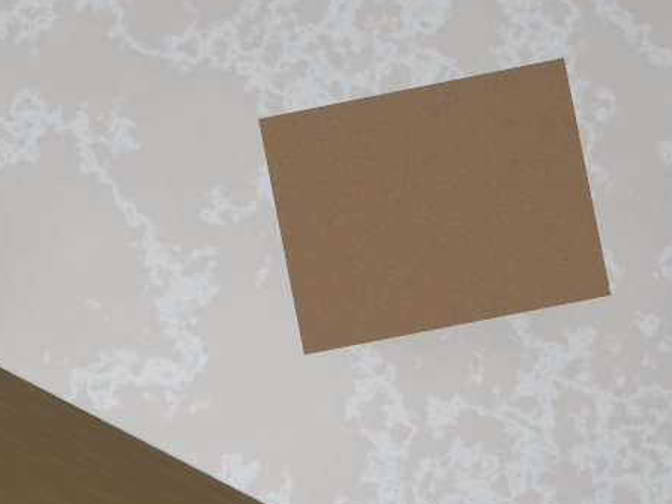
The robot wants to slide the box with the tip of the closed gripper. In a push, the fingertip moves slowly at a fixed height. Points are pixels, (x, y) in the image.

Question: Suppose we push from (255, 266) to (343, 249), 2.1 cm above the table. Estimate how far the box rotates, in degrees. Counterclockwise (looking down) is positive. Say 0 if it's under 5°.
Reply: 0
